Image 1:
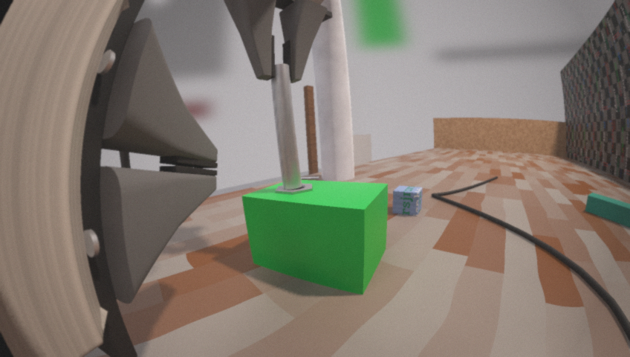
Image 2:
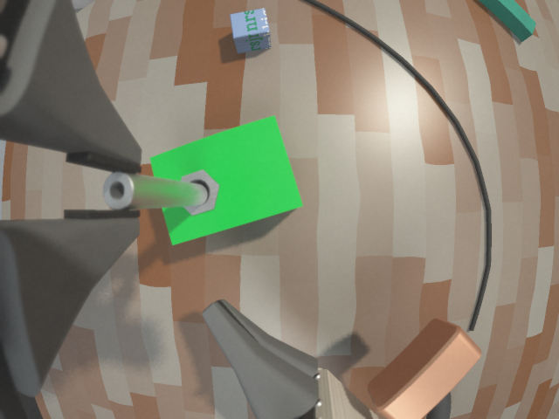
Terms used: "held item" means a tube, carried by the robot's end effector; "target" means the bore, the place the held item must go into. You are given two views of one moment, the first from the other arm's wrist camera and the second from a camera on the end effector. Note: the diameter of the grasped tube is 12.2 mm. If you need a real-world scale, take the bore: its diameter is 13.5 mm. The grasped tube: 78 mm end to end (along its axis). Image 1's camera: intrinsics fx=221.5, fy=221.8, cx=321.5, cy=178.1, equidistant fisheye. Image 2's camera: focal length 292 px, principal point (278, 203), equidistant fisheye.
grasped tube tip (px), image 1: (292, 186)
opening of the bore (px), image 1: (294, 187)
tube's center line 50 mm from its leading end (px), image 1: (283, 108)
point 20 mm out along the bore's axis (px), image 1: (291, 156)
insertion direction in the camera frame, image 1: [0.06, 0.98, 0.18]
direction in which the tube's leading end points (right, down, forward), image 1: [0.11, 0.98, 0.18]
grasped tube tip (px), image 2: (197, 194)
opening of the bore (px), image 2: (197, 192)
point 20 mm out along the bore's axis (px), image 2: (185, 190)
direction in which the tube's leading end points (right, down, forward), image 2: [0.06, -0.01, 1.00]
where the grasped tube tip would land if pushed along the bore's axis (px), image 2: (197, 194)
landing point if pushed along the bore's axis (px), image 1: (292, 187)

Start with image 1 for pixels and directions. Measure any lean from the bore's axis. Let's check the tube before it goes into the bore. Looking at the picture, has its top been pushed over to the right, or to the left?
Left
